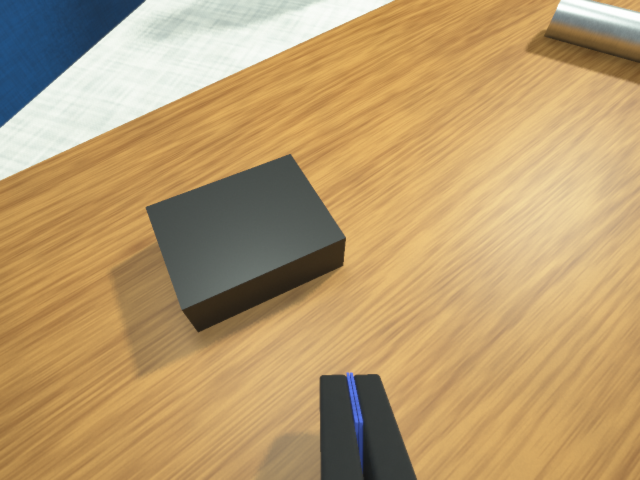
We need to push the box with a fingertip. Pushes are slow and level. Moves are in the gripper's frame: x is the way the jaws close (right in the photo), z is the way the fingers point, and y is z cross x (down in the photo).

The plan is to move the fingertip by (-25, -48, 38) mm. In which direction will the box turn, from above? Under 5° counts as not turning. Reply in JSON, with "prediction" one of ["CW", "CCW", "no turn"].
{"prediction": "CCW"}

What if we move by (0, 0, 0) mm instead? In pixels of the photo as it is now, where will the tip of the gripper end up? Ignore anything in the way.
(350, 399)

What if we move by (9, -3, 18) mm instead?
(370, 367)
